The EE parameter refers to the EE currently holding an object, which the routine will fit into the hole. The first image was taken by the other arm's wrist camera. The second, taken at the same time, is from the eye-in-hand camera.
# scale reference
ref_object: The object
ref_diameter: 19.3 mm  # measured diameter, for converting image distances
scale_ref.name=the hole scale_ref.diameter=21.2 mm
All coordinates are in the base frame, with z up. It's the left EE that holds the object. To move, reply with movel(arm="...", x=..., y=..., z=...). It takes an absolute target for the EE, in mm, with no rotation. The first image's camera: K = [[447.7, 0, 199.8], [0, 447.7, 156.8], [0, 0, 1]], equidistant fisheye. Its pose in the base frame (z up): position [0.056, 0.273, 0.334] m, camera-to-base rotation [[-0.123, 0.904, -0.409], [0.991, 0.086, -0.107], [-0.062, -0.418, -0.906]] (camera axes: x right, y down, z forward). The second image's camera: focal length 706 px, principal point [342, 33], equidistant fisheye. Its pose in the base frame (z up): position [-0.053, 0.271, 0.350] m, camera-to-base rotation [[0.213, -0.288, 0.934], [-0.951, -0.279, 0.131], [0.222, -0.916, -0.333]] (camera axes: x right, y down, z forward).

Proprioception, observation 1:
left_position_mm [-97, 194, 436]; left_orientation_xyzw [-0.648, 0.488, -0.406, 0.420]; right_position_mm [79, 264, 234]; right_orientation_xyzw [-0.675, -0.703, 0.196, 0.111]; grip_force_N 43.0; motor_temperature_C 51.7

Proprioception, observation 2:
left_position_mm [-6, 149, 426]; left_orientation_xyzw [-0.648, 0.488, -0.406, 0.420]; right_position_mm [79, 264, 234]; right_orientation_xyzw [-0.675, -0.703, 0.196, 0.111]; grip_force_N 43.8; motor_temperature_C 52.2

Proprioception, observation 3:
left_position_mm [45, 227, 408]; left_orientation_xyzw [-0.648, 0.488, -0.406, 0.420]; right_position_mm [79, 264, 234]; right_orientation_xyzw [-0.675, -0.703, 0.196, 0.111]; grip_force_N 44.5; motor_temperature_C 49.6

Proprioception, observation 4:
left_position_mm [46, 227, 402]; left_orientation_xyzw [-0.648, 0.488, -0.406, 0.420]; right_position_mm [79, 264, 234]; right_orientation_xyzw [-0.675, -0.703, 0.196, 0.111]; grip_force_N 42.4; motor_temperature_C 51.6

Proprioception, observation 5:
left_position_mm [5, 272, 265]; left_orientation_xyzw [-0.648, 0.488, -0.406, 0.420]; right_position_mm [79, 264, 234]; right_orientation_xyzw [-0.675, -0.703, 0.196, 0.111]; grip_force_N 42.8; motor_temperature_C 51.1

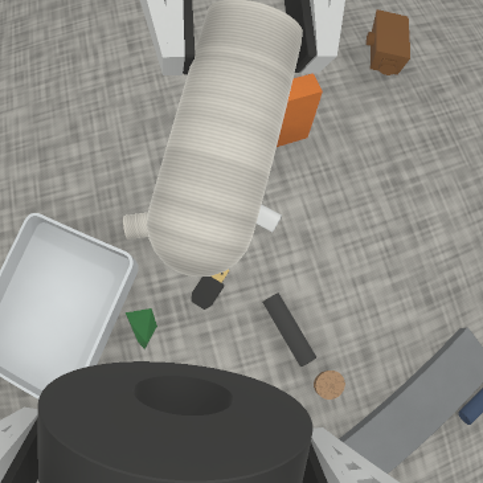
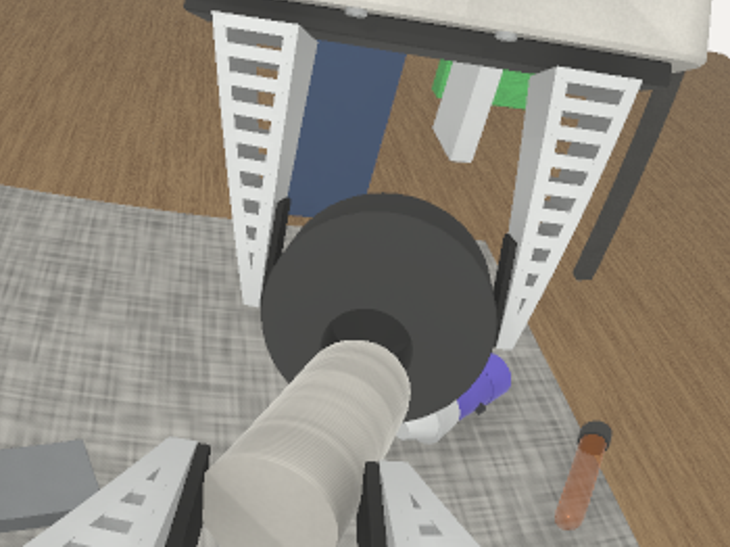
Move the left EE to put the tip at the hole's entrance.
movel(arm="left", x=29, y=273, z=248)

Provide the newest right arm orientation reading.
[-0.675, -0.703, 0.196, 0.111]

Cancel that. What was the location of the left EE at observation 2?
[-6, 149, 426]
